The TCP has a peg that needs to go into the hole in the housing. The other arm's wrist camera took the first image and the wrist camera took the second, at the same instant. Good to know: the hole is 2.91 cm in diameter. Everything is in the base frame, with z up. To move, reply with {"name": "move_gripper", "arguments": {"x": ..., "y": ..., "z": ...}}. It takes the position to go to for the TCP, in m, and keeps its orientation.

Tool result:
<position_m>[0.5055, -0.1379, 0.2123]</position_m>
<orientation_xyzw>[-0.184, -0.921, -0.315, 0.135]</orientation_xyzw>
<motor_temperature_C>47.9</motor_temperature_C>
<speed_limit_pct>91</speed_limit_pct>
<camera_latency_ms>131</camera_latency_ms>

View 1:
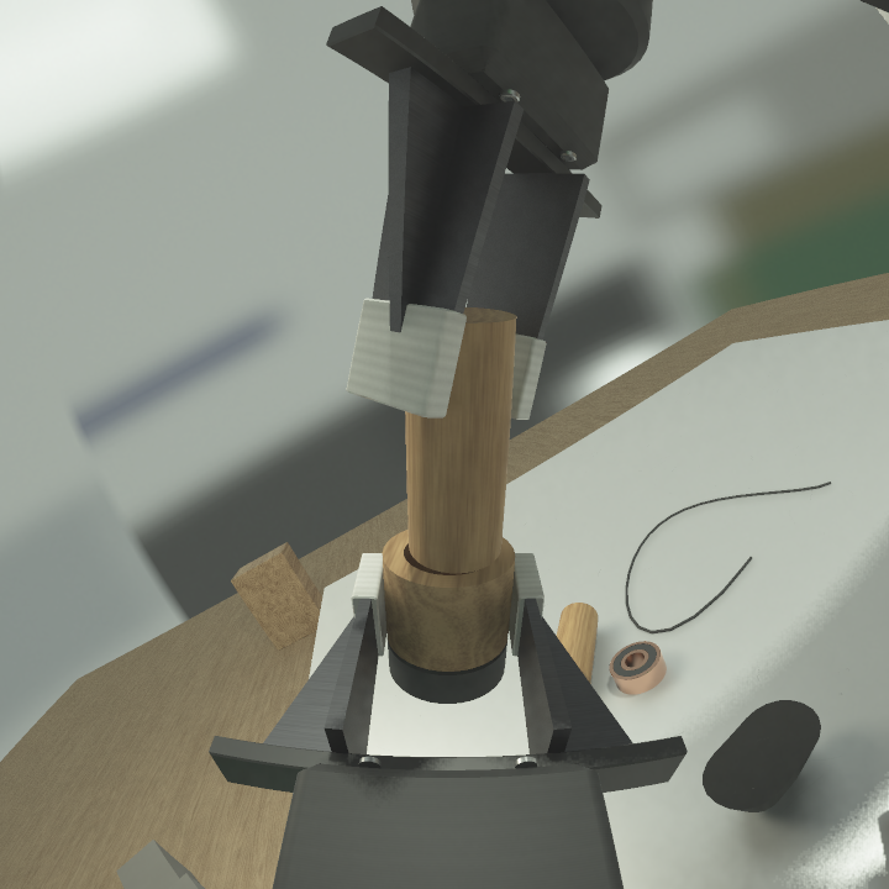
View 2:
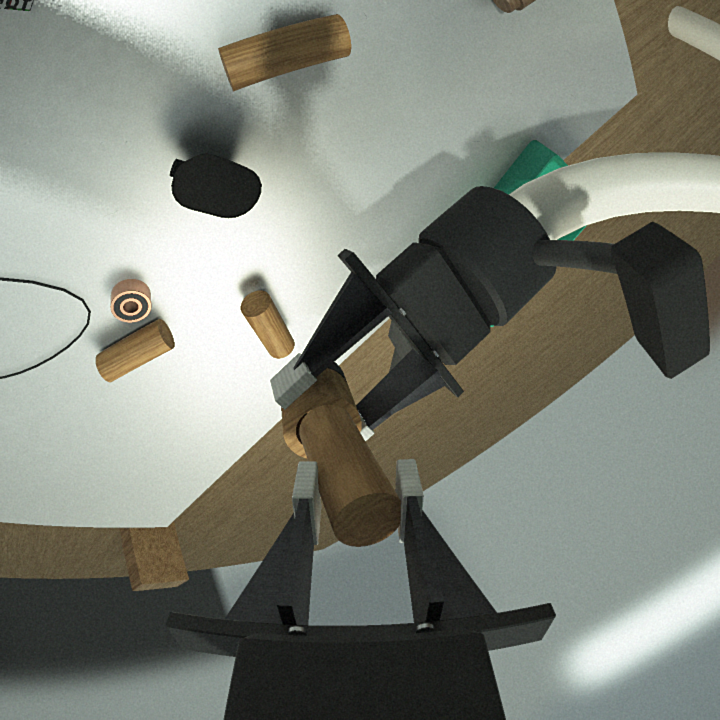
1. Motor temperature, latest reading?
47.9 C

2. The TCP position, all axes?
[0.5055, -0.1379, 0.2123]
